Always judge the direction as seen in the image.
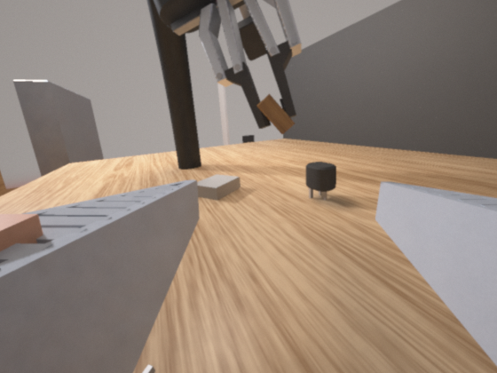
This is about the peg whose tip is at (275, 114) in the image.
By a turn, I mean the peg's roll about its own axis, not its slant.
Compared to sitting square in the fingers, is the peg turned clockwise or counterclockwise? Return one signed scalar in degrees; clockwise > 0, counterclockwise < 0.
-21.3

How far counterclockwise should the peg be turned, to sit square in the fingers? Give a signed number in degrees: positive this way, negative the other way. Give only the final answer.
-21.3
